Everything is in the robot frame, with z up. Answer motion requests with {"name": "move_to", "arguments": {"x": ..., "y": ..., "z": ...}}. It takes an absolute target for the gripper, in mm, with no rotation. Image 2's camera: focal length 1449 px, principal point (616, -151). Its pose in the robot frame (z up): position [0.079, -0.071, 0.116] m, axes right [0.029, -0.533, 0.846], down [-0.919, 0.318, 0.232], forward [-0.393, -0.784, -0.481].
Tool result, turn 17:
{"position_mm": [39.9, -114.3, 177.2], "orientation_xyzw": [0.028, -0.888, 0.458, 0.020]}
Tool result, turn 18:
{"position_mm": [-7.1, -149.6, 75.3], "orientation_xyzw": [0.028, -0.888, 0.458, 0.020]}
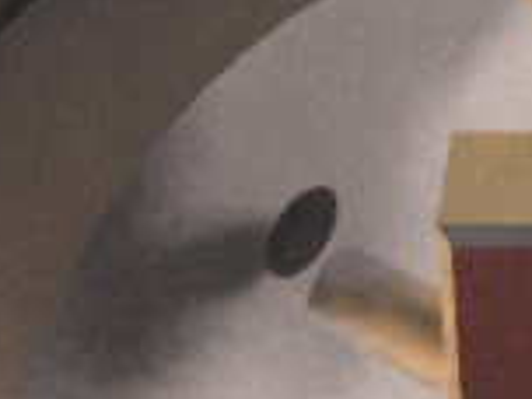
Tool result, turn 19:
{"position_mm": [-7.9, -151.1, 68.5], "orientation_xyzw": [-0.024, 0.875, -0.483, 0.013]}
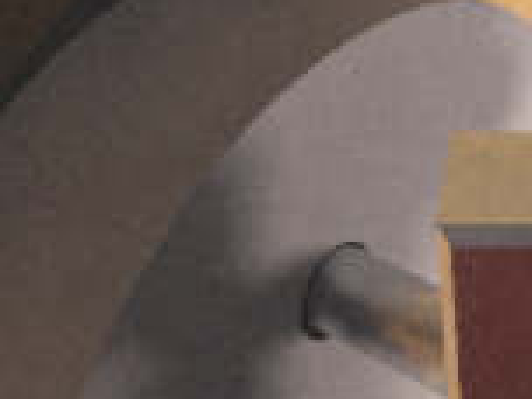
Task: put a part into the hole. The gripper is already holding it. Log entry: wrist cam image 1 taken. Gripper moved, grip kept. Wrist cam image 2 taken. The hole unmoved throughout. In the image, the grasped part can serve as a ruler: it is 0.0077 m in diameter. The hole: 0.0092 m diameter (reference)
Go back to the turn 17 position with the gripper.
{"name": "move_to", "arguments": {"x": 39.9, "y": -114.3, "z": 177.2}}

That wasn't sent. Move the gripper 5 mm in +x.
{"name": "move_to", "arguments": {"x": -2.9, "y": -151.1, "z": 68.5}}
